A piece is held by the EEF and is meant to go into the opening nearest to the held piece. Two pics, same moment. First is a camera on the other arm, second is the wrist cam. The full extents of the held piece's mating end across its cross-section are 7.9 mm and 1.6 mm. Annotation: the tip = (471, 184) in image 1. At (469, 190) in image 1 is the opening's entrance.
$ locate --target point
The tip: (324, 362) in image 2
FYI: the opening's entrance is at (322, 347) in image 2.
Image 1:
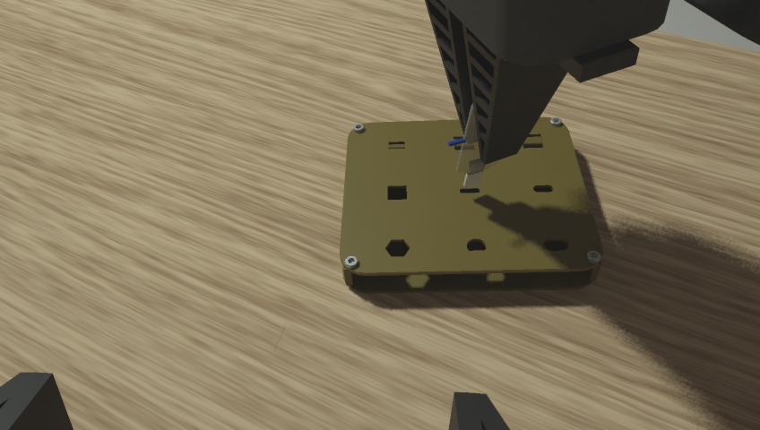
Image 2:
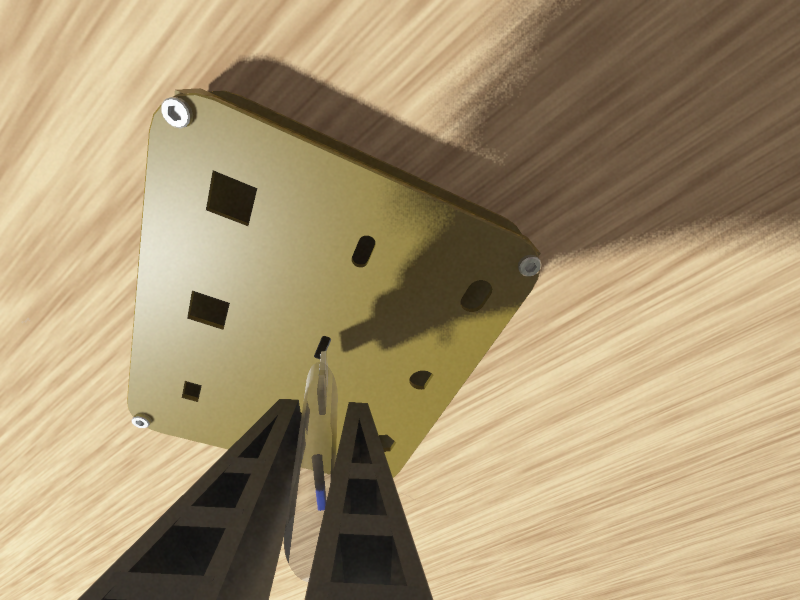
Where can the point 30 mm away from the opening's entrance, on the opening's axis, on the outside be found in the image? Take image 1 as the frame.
(473, 141)
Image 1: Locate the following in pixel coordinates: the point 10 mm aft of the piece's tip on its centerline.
(475, 169)
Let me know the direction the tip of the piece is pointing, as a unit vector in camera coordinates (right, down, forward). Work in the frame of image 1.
[-0.06, 0.60, 0.80]
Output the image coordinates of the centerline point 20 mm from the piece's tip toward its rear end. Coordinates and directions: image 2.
(320, 414)
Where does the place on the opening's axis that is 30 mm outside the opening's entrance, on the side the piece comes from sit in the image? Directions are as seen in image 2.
(299, 433)
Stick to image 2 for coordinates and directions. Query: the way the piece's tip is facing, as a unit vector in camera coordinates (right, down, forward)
[-0.13, -0.46, 0.88]
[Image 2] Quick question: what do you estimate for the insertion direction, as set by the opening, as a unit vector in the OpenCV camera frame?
[-0.01, -0.52, 0.85]
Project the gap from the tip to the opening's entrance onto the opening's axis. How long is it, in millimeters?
5.8 mm
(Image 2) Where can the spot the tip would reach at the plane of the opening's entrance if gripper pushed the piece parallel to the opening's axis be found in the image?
(328, 348)
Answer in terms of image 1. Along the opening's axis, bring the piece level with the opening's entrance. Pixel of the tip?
(470, 193)
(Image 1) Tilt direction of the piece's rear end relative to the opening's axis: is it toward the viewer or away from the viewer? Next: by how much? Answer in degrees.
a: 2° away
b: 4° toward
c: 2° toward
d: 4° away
b
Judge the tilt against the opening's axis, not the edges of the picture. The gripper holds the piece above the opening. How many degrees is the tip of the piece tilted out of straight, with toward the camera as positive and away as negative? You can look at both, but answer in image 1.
-4°
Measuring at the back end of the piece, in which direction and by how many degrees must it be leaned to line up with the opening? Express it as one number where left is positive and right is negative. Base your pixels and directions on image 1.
+7°
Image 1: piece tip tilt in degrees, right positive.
-7
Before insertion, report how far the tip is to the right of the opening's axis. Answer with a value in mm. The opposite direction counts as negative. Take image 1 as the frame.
0.5
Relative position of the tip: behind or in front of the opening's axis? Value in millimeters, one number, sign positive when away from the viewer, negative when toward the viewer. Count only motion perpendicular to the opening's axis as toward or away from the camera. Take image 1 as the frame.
-1.6
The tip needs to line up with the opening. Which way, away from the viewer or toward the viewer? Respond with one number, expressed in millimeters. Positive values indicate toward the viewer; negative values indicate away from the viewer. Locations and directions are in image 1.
-1.6
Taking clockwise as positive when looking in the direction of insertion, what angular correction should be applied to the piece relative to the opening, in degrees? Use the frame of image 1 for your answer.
22°
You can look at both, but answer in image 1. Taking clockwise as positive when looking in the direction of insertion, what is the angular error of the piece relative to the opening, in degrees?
-22°
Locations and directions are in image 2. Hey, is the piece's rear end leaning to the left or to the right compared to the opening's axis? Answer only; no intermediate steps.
right
